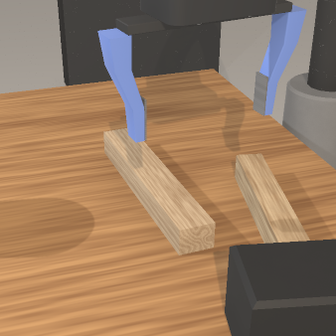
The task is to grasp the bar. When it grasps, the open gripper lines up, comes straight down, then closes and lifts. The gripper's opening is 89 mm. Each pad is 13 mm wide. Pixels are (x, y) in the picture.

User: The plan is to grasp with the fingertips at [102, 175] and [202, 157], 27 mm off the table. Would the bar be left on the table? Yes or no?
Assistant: Yes
